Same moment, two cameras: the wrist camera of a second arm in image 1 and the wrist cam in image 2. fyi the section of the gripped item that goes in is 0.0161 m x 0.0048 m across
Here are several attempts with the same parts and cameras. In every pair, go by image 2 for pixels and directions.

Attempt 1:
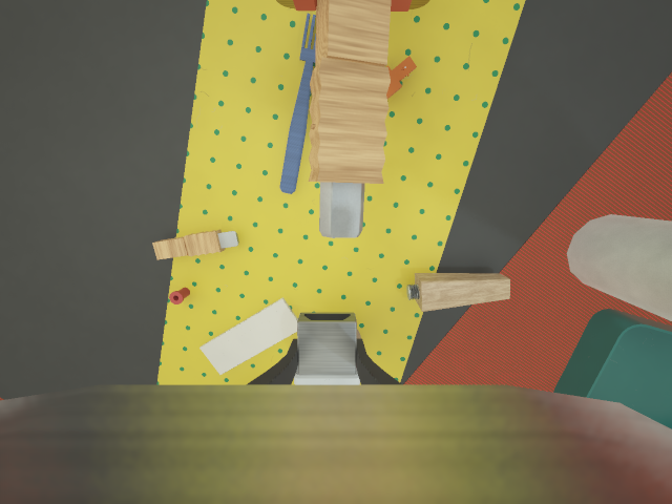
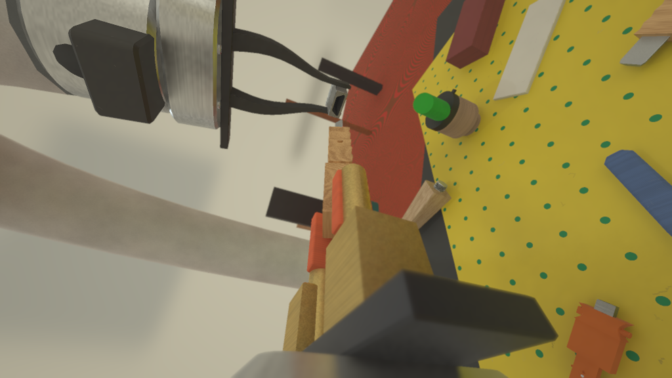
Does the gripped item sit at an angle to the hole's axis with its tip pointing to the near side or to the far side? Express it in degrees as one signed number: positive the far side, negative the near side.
0
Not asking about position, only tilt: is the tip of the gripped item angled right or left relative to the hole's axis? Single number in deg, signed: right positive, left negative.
+4
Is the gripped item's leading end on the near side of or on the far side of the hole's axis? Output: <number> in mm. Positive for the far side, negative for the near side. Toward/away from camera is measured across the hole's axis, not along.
+5
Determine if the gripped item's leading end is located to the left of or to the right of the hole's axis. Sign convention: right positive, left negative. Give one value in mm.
-3
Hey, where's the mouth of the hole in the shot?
(337, 105)
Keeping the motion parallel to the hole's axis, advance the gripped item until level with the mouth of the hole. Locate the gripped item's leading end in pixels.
(335, 111)
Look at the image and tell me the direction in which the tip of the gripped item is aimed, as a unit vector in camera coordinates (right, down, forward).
[0.00, -0.68, 0.73]

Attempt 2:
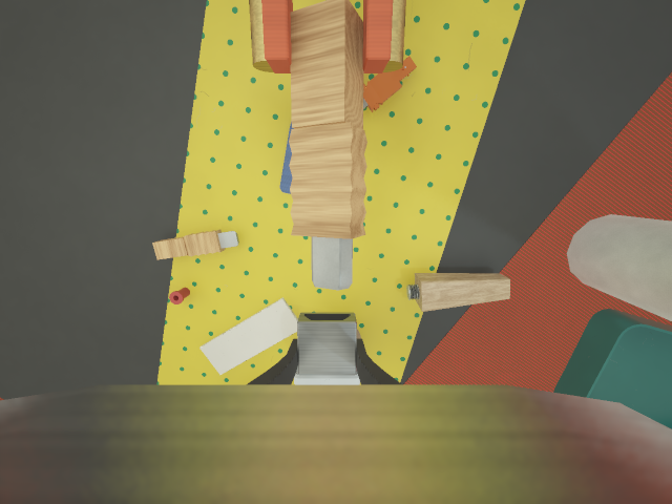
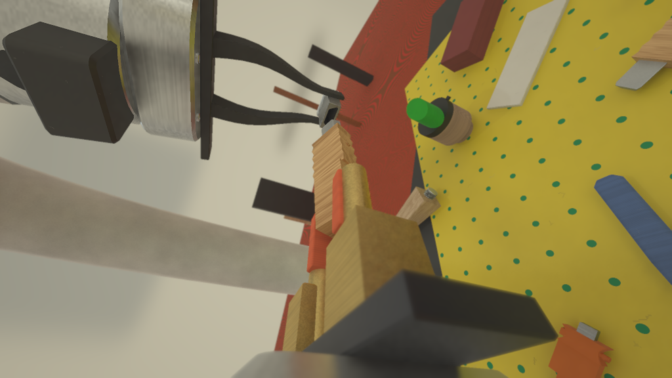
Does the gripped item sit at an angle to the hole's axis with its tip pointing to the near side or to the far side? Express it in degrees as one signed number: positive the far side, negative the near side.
0
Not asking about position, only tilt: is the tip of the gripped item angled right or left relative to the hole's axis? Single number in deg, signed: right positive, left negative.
0
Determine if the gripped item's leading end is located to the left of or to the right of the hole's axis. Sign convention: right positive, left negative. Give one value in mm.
-2
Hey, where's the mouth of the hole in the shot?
(330, 117)
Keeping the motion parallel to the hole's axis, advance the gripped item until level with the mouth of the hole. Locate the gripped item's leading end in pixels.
(327, 117)
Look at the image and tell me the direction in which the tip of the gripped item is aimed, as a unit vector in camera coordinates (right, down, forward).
[-0.09, -0.70, 0.71]
